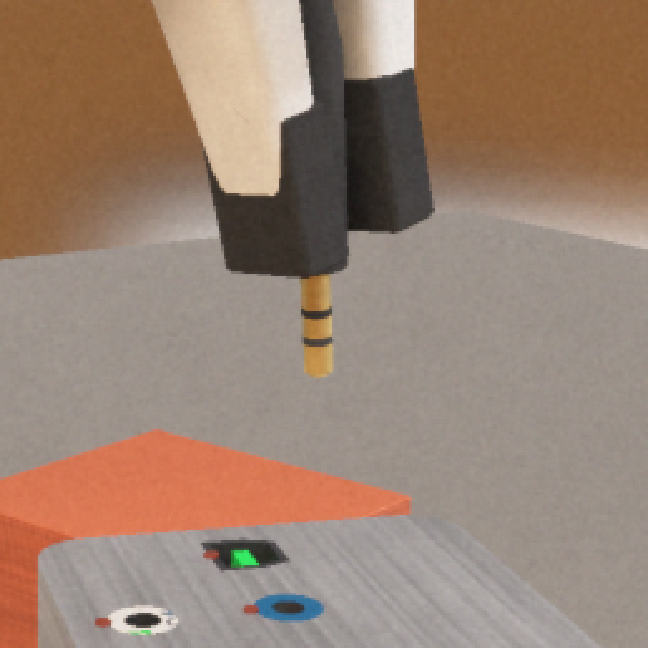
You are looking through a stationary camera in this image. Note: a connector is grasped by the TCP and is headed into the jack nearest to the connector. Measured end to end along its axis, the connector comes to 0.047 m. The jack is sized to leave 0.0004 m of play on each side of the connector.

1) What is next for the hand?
Swing the connector's upper end 4° right and 8° to the far side, pivoting on its tip. Move the connector 0.26 cm left and 0.20 cm to the near side. Then guide it straight in.
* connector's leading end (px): (318, 373)
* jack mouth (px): (288, 607)
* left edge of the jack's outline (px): (271, 607)
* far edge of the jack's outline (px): (288, 601)
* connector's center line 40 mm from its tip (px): (307, 44)
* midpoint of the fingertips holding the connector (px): (332, 242)
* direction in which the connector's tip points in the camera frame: [0.04, 0.90, 0.43]
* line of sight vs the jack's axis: 67°
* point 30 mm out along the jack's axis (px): (297, 377)
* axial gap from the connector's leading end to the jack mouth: 3.00 cm
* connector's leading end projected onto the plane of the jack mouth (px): (309, 602)
